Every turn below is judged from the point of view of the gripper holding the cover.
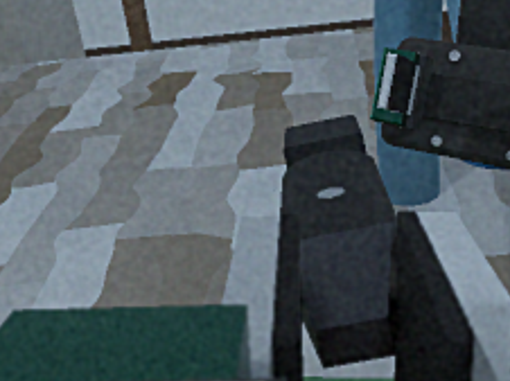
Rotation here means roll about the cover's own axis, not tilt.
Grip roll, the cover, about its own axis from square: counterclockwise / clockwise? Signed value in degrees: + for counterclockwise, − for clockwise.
10
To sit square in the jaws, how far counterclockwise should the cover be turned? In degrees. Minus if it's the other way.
-10
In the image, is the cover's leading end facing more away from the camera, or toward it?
Away
